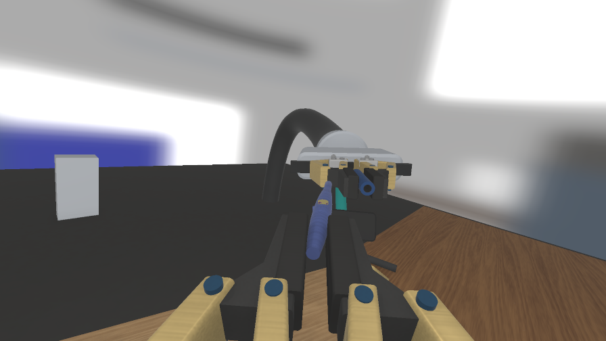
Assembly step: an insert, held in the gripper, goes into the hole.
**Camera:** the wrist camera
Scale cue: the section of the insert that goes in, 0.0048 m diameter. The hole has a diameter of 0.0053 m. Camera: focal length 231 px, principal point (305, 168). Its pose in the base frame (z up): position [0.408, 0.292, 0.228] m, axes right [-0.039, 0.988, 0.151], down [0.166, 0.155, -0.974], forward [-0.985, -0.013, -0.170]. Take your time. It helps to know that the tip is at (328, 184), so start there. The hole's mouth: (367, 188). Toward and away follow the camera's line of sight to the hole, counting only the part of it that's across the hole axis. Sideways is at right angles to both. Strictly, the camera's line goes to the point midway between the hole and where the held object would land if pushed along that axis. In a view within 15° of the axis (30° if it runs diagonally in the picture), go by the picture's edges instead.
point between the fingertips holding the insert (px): (317, 231)
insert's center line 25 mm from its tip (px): (325, 196)
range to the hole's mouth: 16.2 cm
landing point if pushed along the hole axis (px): (328, 183)
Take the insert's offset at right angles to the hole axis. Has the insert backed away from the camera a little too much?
No
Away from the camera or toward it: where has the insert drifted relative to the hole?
Toward it
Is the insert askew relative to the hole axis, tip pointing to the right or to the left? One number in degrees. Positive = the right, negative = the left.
+7
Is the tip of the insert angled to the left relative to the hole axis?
no
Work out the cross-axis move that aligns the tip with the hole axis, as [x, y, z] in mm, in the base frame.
[0.0, 26.4, 1.0]
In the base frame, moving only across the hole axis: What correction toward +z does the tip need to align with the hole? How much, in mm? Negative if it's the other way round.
+1.0
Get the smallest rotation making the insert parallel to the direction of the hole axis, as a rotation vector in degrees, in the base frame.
[0, -3, 6]
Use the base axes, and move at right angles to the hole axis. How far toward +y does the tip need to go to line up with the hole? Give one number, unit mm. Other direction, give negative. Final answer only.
+26.4
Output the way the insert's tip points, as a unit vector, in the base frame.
[-0.99, 0.11, 0.07]
